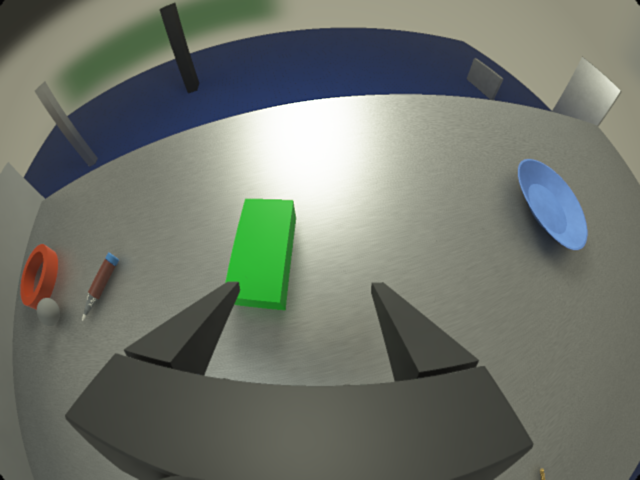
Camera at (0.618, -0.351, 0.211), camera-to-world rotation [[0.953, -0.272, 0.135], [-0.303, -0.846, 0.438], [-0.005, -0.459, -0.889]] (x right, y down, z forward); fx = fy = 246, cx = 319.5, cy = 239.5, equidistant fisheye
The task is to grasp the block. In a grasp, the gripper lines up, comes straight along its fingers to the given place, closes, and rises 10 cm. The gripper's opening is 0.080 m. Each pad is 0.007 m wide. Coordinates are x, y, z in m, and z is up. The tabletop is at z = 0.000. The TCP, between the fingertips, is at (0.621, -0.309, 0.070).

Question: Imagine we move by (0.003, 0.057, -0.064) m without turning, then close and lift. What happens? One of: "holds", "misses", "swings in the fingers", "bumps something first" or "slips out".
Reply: bumps something first

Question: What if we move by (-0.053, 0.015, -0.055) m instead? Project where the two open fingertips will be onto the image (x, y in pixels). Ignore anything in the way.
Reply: (200, 303) and (290, 308)

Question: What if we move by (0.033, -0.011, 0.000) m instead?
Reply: (296, 288) and (424, 285)

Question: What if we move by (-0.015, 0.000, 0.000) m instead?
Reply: (218, 291) and (348, 294)

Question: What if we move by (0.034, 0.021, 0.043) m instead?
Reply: (273, 202) and (428, 203)

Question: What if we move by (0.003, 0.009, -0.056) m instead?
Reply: (261, 294) and (357, 295)

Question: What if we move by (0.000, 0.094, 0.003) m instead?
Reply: (223, 174) and (322, 170)

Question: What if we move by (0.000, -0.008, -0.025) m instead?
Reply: (252, 306) and (368, 307)

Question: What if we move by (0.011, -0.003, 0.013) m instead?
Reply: (251, 279) and (394, 278)
